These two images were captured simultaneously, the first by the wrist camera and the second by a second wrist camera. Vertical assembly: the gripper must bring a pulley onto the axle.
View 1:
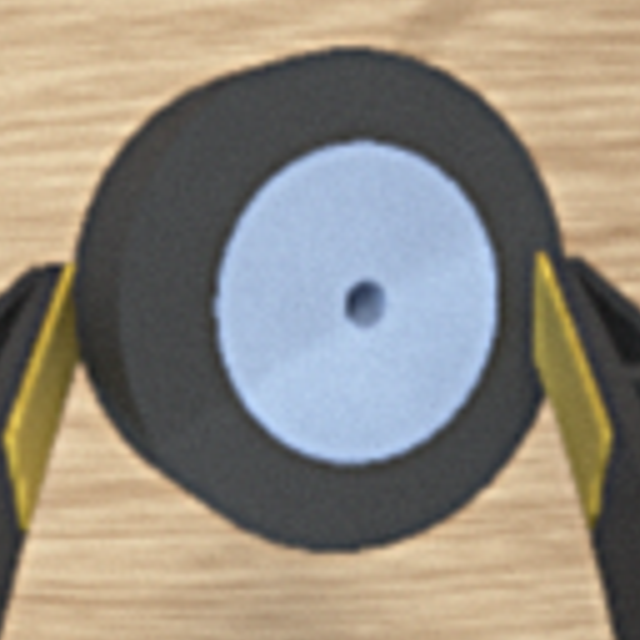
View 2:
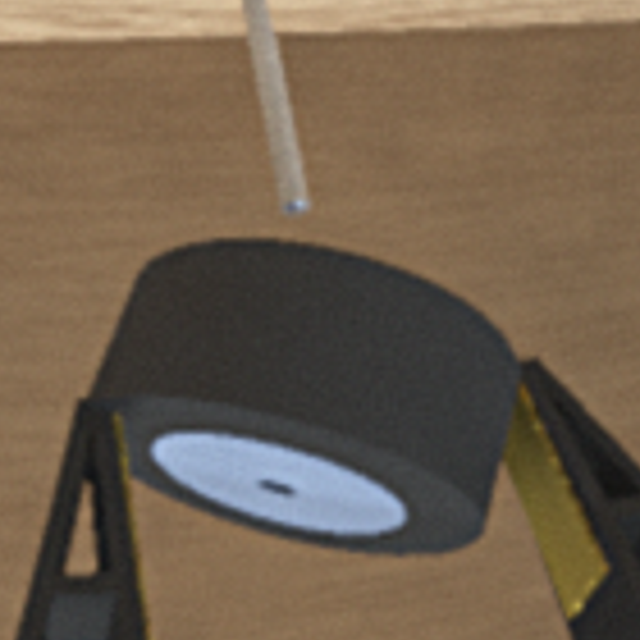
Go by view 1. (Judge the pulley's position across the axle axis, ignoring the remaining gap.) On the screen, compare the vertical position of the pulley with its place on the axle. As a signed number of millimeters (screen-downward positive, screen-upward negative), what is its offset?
+3.8 mm
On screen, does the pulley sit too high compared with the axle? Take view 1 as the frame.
No
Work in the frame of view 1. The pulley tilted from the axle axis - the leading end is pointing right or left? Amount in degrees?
left, 25°
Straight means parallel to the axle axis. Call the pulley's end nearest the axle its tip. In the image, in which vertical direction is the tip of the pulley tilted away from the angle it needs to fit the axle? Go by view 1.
Down
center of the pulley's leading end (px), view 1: [283, 289]
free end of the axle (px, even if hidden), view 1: [281, 243]
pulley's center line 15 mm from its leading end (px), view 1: [347, 301]
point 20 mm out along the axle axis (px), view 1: [277, 254]
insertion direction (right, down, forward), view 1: [0.16, -0.15, 0.98]
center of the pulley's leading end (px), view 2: [324, 340]
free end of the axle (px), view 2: [295, 212]
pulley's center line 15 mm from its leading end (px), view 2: [287, 458]
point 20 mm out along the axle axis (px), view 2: [321, 360]
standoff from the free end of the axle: 18.7 mm
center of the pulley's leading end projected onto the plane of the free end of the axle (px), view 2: [299, 198]
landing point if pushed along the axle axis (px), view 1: [286, 274]
